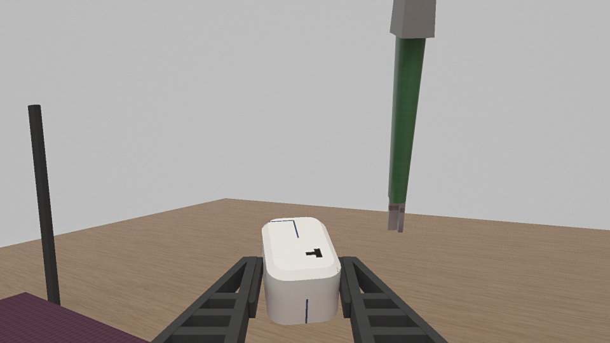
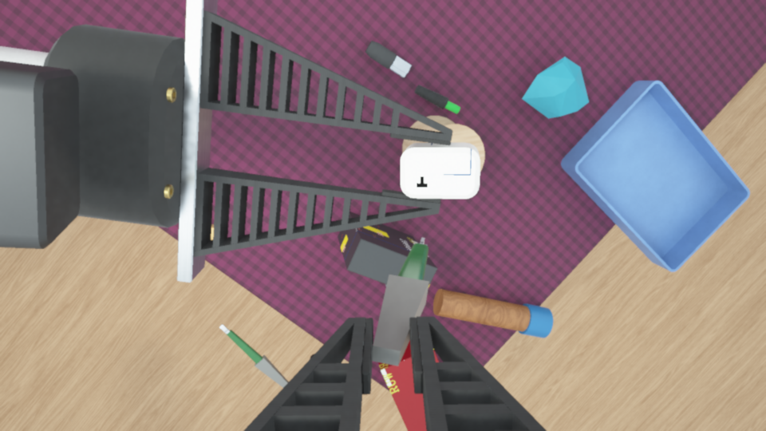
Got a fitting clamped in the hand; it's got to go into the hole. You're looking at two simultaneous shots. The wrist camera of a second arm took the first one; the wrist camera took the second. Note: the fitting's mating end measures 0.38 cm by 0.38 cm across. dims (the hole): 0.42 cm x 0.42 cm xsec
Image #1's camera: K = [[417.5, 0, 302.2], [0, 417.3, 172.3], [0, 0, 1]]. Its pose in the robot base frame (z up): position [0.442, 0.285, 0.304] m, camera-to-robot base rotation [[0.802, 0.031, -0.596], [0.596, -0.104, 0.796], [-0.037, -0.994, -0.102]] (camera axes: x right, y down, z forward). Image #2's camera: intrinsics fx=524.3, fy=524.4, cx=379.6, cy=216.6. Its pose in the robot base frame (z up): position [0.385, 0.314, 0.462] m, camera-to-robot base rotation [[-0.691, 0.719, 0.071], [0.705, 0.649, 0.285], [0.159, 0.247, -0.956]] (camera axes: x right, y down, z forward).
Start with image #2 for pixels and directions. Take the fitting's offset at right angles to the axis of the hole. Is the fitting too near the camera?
No

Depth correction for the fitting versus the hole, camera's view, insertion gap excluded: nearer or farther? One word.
nearer

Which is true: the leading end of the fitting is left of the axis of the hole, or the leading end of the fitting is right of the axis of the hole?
right

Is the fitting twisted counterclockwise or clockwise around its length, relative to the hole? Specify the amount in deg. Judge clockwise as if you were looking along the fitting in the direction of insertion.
7.8° clockwise

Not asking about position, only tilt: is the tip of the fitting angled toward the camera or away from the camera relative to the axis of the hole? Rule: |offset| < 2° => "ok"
away

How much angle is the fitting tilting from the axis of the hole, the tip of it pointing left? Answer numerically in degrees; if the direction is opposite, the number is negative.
-1.5

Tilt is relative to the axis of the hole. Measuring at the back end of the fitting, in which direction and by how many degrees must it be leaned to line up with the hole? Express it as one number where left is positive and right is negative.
-1.5°
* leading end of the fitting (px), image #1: x=394, y=228
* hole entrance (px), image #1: x=313, y=253
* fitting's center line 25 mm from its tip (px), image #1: x=401, y=142
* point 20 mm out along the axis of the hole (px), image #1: x=316, y=185
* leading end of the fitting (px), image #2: x=422, y=242
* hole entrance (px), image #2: x=422, y=182
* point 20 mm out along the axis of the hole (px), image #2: x=417, y=193
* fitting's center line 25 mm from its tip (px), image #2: x=416, y=262
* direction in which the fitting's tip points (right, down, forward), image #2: [0.17, -0.22, 0.96]
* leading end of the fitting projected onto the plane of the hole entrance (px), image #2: x=423, y=237
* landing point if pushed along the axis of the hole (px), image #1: x=391, y=246

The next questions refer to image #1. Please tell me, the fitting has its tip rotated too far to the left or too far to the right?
Too far to the right.

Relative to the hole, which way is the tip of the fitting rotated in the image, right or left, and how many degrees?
Right, 2.3 degrees
